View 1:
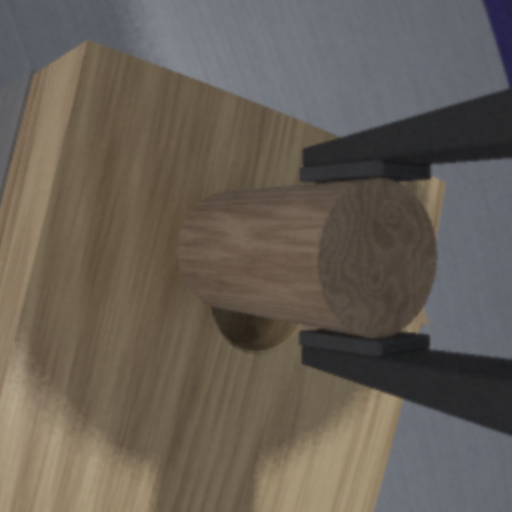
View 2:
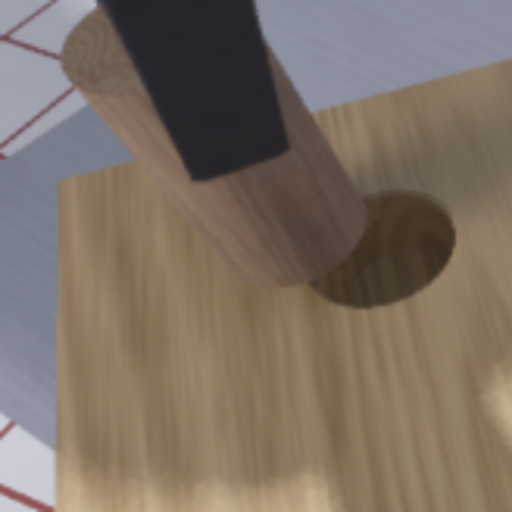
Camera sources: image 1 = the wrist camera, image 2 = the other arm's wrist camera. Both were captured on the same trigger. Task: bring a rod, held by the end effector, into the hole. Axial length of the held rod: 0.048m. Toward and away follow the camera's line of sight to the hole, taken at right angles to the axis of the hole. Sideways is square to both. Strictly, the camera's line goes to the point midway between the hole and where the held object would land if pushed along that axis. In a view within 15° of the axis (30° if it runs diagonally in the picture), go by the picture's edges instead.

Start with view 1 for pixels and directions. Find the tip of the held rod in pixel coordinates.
(230,250)
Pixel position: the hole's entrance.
(263,293)
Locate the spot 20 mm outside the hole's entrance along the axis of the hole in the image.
(320,301)
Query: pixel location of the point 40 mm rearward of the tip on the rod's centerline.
(349,256)
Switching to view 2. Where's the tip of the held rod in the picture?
(296,230)
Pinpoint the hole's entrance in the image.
(382,246)
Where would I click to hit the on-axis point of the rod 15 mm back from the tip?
(258,178)
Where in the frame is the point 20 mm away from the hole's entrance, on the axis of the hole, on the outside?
(345,174)
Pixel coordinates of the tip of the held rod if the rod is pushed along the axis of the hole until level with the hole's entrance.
(303,242)
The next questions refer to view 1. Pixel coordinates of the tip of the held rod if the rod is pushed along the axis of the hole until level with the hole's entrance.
(221,250)
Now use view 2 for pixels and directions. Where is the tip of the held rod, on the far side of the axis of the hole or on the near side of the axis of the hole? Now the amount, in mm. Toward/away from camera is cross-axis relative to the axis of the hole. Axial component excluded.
far side, 9.1 mm
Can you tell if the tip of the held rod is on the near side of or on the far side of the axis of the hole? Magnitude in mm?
far side, 9.1 mm
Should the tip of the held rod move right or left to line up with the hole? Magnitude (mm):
right, 10.9 mm
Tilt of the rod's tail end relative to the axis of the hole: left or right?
left
